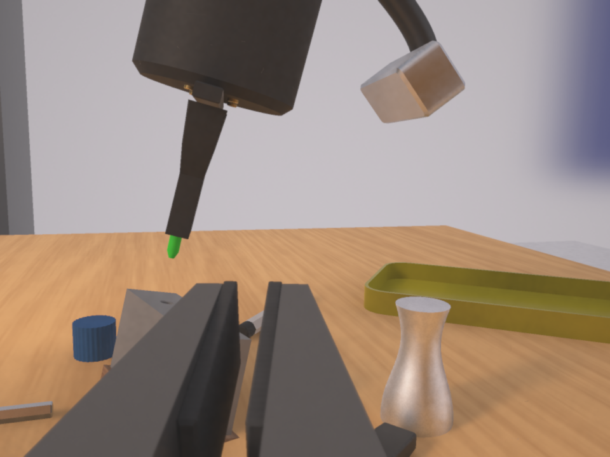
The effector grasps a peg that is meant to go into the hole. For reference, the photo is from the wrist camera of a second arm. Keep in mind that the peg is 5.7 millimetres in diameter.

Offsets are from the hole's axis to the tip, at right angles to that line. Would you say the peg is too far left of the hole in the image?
Yes
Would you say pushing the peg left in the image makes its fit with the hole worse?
Yes
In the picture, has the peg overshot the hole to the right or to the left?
It has overshot to the left.
